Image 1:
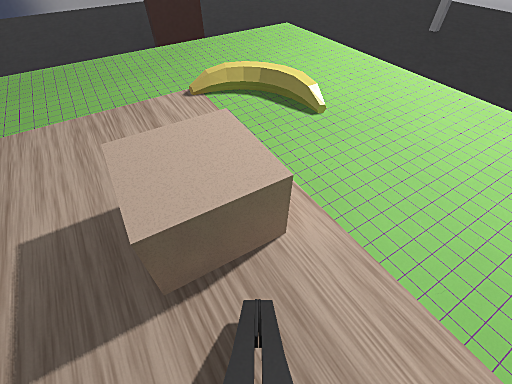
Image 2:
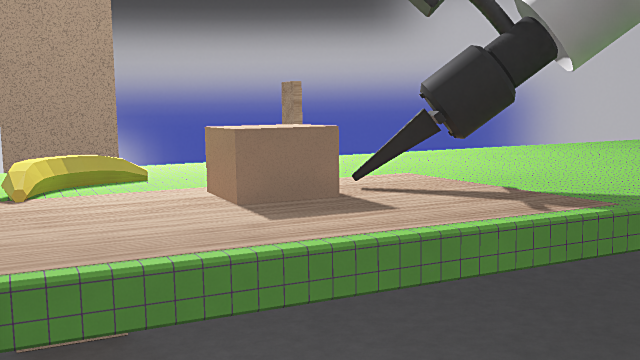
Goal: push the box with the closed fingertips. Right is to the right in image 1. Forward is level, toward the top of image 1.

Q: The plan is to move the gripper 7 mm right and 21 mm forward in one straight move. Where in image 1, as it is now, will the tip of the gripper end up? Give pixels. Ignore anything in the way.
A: [270, 267]

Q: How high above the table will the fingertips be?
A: 9 mm

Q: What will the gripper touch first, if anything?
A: Nothing

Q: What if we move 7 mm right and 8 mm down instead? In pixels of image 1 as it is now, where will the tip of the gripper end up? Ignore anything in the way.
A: [271, 310]

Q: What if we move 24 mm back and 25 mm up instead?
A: [258, 342]
